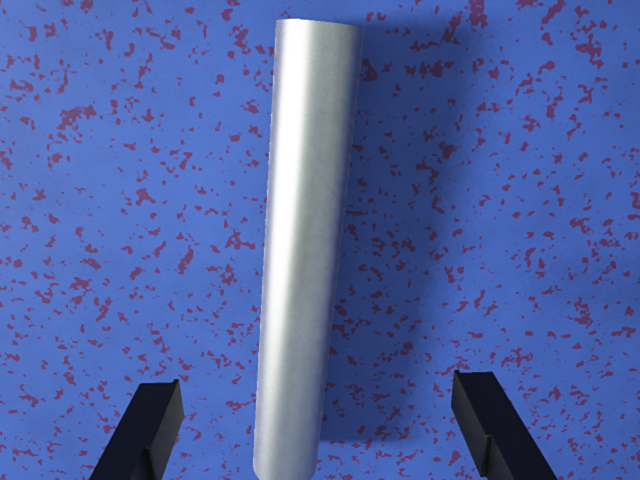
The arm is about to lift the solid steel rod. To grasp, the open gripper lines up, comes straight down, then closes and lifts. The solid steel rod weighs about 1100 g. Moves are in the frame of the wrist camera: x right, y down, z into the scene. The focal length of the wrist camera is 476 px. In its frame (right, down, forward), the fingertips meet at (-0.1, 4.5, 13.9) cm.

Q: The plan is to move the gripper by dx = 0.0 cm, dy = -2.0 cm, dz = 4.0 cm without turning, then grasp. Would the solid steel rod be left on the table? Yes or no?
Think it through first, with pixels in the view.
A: Open fingertips: (212, 309) and (421, 302)
Their height above the table: 3.5 cm
Way in: clear.
Between the pads: nothing. They close 0.4 cm short of it.
Answer: Yes

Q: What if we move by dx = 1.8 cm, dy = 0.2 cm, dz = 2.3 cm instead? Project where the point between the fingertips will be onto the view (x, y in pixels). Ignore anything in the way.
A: (370, 376)

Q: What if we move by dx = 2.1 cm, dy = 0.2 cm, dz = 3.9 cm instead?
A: (373, 365)
